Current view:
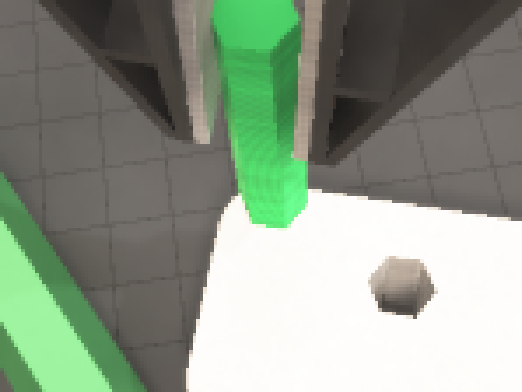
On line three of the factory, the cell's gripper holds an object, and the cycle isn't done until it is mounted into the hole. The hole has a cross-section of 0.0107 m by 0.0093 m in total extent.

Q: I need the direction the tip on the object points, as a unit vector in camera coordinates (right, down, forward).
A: [0.10, 0.47, 0.88]
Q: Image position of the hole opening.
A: [401, 285]
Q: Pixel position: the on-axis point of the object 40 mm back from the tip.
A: [258, 61]
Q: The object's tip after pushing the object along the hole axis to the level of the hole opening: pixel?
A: [277, 227]
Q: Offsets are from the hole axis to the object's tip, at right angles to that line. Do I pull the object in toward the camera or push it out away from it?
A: Pull it in toward the camera, 8.8 mm.
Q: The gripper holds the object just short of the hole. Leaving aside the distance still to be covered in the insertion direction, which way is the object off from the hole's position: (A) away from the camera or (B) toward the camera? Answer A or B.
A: A
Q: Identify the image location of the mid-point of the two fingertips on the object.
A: [256, 123]
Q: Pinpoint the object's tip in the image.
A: [273, 199]
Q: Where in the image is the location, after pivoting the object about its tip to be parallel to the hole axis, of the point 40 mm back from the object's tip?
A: [258, 62]
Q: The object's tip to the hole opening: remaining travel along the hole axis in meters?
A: 0.0111 m
